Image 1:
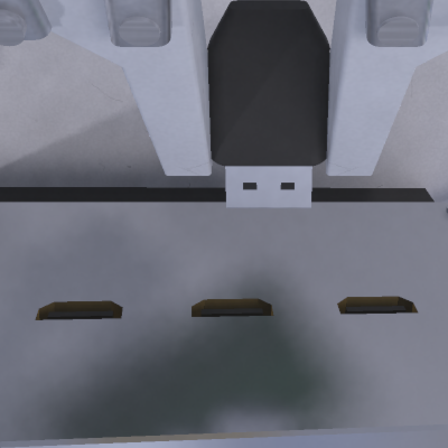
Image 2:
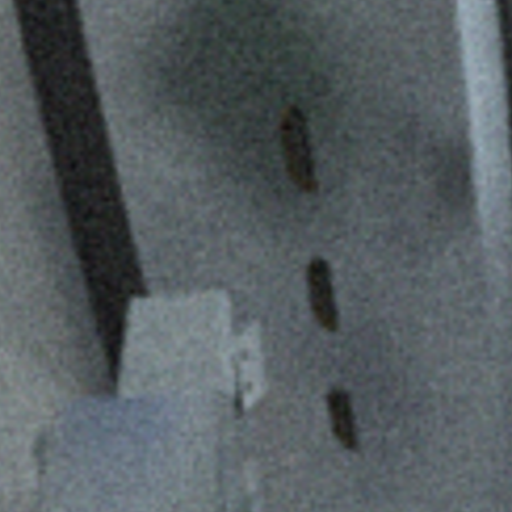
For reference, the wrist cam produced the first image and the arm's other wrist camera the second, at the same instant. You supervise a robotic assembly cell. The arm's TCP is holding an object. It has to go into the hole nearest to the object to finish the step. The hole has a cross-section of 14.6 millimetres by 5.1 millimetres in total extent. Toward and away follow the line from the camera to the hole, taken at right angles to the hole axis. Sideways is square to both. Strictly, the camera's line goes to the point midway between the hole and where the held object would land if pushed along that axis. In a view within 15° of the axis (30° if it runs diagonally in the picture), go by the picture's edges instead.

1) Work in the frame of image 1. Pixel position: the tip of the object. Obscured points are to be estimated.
(268, 202)
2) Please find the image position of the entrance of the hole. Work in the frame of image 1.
(232, 307)
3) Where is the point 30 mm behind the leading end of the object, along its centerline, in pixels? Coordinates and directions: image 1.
(268, 28)
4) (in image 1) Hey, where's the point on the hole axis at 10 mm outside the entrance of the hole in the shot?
(234, 260)
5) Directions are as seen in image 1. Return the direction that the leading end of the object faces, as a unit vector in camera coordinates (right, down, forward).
[0.00, 0.93, 0.36]
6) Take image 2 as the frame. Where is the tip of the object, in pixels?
(249, 349)
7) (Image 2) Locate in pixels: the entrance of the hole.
(321, 295)
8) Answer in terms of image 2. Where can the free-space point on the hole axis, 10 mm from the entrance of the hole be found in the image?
(289, 328)
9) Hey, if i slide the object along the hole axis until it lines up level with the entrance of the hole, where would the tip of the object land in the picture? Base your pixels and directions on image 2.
(329, 271)
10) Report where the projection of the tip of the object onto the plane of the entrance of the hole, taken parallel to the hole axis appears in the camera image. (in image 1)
(261, 314)
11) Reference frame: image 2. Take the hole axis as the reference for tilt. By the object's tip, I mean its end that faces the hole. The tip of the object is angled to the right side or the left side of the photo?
It is angled to the left side.
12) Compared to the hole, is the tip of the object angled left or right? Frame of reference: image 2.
Left.
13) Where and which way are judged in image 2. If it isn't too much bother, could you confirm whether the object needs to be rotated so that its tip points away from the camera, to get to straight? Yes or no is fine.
Yes
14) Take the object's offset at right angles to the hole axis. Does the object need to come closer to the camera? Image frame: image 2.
No.
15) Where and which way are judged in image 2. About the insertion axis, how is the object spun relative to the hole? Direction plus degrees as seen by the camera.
CW 6°
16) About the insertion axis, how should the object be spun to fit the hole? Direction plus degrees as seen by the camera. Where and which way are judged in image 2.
CCW 6°
